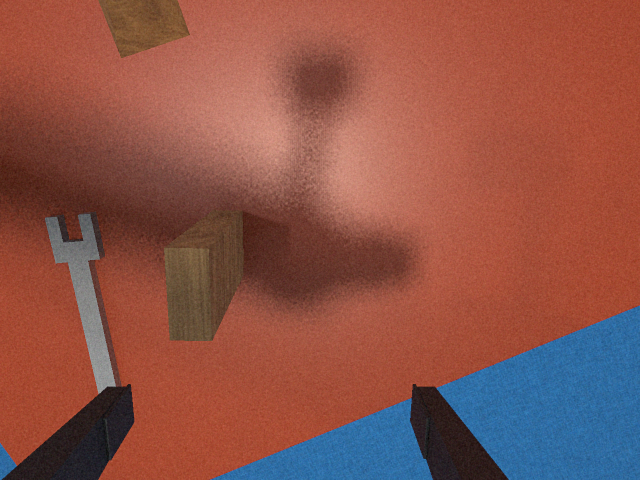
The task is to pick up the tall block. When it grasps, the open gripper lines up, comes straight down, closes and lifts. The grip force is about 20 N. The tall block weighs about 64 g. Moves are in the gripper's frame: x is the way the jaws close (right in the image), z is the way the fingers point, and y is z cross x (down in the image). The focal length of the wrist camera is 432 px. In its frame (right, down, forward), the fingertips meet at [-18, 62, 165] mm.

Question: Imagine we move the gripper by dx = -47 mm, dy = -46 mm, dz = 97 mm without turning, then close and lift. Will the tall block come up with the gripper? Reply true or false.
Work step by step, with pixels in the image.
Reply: Open fingertips: [109, 229] and [295, 230]
Their height above the table: 62 mm
Way in: clear.
The fingers overlap it by 45 mm from their tips.
Width at the pads: 20 mm
Once gripped, the pads press on it head-on.
Weight: about 64 g
Center of mass: [212, 264], 21 mm horizontally from the middle of where it's gripped
The pads can hold that.
Answer: true
